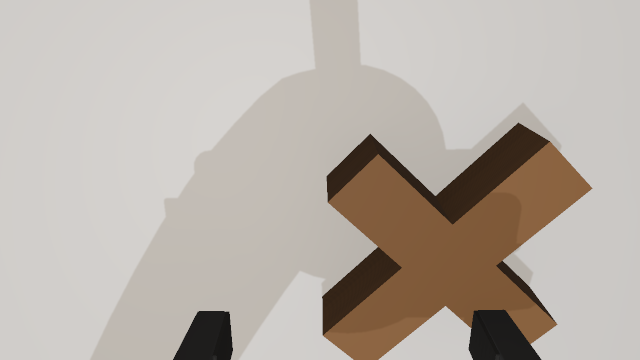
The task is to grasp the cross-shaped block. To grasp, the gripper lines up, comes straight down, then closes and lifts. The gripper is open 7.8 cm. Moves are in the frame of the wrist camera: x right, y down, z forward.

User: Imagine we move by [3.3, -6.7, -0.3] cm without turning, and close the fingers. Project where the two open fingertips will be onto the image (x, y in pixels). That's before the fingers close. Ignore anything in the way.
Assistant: [334, 123] and [578, 122]

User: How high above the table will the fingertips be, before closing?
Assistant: 1.0 cm

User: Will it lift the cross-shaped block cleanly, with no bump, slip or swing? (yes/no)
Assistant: no
